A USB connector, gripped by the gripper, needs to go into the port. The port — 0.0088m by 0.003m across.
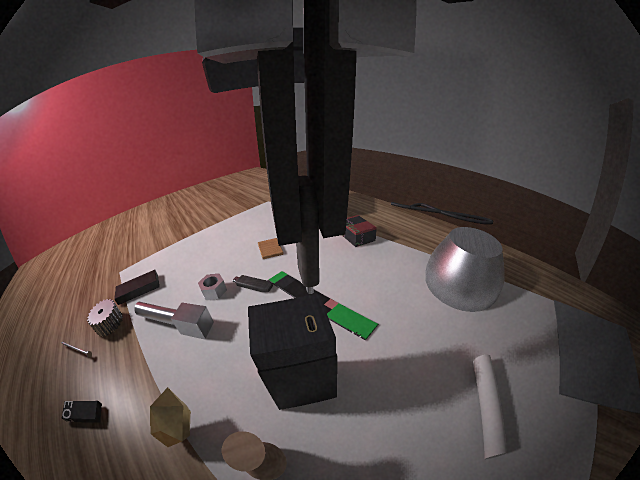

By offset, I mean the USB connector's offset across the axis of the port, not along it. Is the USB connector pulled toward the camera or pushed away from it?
pushed

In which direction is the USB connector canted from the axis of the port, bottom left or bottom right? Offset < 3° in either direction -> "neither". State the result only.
neither

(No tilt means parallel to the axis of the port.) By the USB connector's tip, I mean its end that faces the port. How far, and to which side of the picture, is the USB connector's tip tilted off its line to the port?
2° to the left

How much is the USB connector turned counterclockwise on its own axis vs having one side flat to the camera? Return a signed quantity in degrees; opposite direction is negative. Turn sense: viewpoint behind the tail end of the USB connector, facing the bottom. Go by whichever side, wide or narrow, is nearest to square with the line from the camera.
10

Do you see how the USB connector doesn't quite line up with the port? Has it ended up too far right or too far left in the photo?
It's ended up too far right.

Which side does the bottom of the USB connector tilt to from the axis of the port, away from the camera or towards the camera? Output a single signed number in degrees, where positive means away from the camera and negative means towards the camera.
4

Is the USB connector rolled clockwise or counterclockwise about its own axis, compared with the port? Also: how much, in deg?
0°

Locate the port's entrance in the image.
(310, 323)

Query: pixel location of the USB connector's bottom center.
(308, 287)

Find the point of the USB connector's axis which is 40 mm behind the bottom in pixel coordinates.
(304, 196)

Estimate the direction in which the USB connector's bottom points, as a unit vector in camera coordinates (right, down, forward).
[0.00, 0.82, 0.57]

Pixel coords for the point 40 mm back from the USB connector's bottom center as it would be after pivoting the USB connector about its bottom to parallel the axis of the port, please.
(299, 193)

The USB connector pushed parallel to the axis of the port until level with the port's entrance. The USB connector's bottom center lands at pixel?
(312, 318)

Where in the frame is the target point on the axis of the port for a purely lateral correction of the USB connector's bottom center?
(307, 292)

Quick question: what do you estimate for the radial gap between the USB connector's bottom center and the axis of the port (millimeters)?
3 mm
